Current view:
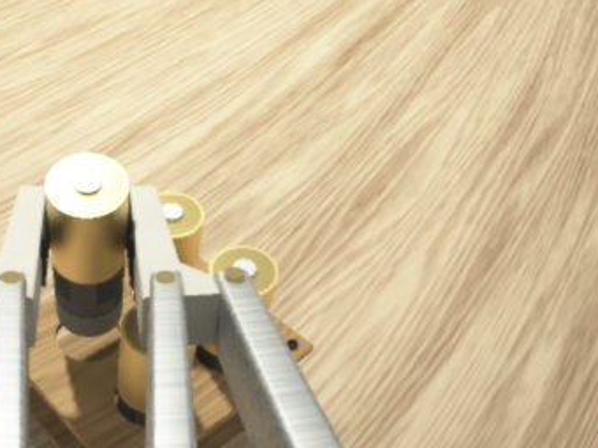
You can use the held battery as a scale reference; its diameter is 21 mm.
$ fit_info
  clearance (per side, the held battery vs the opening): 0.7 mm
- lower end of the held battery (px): (89, 309)
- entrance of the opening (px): (89, 335)
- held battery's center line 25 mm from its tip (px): (88, 272)
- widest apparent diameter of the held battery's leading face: 66 px
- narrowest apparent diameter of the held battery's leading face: 54 px
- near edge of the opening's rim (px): (88, 361)
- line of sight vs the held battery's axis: 28°
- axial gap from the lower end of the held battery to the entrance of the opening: 15.3 mm
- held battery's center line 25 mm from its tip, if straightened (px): (89, 262)
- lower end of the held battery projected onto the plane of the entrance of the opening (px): (89, 335)
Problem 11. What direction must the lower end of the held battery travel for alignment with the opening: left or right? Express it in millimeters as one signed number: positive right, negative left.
-0.1
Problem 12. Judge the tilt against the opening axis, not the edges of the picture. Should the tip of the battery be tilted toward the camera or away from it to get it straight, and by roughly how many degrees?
Toward the camera, 9°
